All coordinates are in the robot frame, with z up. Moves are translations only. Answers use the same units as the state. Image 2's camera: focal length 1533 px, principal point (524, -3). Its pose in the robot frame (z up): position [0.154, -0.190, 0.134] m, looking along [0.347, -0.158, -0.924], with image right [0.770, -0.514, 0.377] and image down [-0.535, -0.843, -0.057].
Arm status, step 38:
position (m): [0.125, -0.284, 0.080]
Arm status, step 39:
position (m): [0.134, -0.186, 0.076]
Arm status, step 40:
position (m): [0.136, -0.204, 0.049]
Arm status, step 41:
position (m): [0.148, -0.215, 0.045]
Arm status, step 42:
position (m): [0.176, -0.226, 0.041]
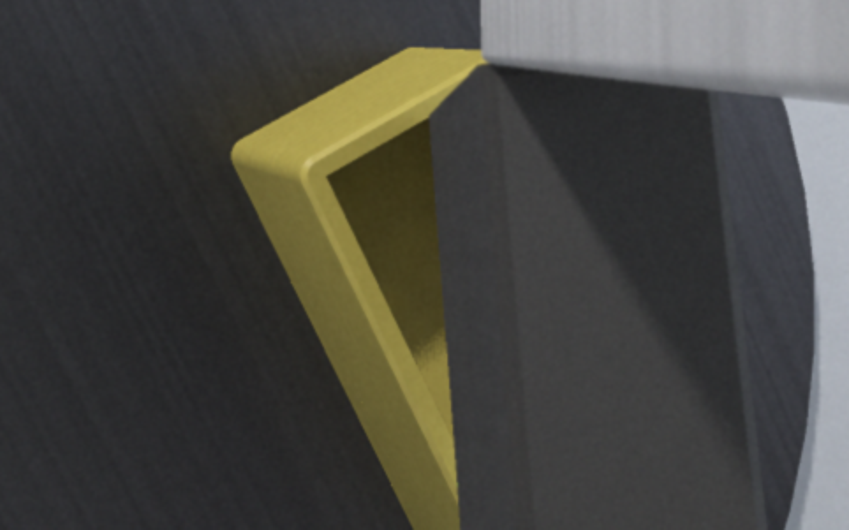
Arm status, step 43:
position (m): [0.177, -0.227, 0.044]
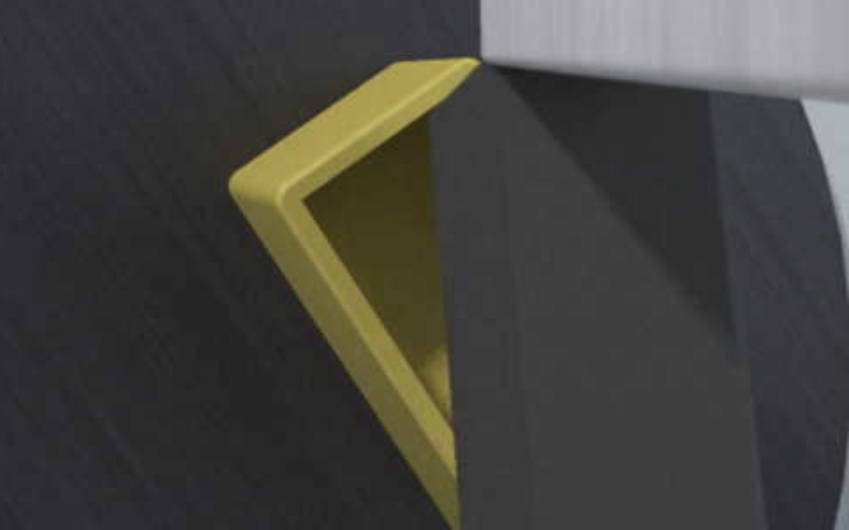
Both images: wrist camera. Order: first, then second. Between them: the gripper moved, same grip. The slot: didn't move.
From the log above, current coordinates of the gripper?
[0.177, -0.227, 0.044]
